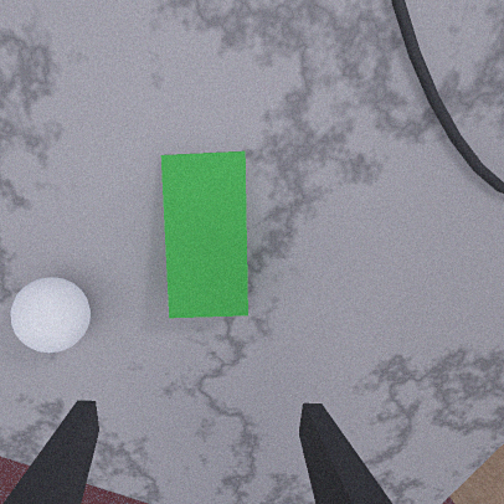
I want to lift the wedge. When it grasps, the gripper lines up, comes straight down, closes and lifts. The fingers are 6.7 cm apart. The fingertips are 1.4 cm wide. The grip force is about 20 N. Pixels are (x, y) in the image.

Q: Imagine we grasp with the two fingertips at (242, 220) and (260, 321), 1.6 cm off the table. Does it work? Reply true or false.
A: false
